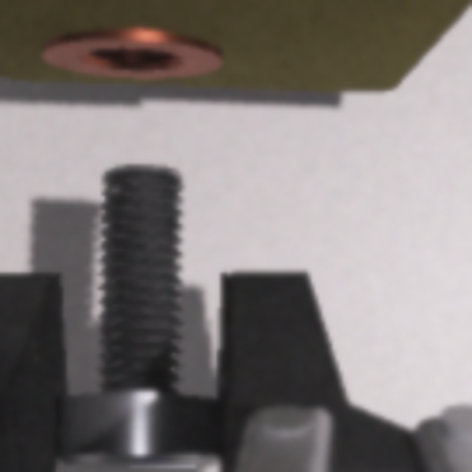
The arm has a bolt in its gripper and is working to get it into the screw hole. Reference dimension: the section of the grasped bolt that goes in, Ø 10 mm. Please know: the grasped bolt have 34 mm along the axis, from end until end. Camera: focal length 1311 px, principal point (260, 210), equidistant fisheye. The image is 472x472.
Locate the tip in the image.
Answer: (143, 174)
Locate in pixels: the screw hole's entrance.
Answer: (132, 60)
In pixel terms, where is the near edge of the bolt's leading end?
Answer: (143, 163)
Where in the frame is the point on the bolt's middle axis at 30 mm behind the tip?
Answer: (139, 431)
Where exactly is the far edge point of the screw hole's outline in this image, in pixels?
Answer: (132, 69)
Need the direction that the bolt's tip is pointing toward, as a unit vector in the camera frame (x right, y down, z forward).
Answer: [0.00, -0.98, 0.22]
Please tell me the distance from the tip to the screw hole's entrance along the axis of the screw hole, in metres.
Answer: 0.0138 m
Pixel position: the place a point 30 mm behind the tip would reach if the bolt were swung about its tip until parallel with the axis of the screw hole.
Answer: (135, 430)
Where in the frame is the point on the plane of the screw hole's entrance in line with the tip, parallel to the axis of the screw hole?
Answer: (147, 59)
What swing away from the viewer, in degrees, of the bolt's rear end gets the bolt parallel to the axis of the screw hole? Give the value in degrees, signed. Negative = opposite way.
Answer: 7
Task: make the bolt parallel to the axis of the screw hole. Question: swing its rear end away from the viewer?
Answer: Yes
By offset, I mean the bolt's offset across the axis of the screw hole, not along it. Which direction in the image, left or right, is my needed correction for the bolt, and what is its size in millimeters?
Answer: Left, 1.8 mm
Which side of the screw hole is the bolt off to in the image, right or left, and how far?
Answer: Right, 1.8 mm
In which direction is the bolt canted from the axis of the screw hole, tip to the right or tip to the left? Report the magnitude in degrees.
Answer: Left, 1°
